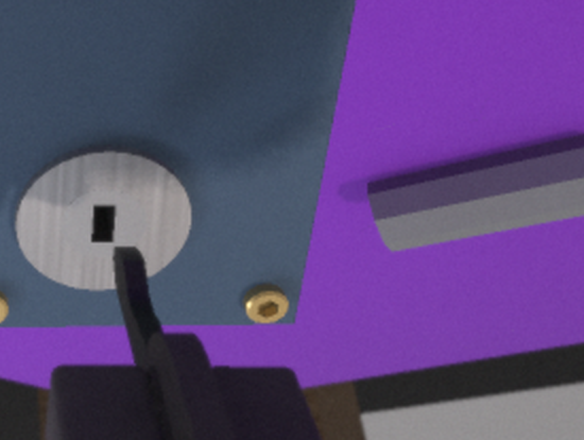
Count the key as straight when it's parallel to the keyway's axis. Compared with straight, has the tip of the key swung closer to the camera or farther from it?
closer
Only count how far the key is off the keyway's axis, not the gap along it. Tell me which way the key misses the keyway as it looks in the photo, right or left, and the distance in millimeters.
Right, 2 millimeters
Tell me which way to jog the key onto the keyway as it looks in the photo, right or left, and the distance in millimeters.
Left, 2 millimeters
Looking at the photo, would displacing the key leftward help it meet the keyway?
Yes
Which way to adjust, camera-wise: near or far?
Far.
